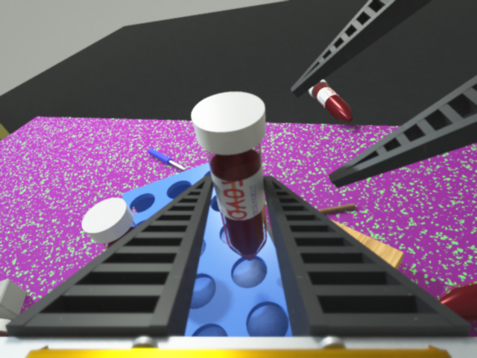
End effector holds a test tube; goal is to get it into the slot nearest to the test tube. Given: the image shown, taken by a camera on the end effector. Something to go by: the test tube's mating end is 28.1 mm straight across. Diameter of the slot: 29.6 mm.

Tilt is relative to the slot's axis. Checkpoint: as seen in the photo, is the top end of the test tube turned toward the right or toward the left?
right
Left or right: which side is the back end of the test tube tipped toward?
Right
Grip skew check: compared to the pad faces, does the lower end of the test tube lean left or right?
Right
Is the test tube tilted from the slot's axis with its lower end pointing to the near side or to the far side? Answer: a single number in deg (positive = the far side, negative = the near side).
4
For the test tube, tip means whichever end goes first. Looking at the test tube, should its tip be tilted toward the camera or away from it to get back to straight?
toward
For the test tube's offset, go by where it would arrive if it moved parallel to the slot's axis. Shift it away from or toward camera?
Away
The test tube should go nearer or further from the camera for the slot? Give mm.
Further, 2 mm.
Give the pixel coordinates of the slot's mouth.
(248, 270)
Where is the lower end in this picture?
(249, 256)
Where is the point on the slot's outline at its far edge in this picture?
(243, 256)
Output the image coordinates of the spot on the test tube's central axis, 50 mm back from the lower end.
(243, 214)
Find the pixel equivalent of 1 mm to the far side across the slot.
1.1
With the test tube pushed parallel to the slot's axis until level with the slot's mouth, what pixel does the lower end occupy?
(254, 271)
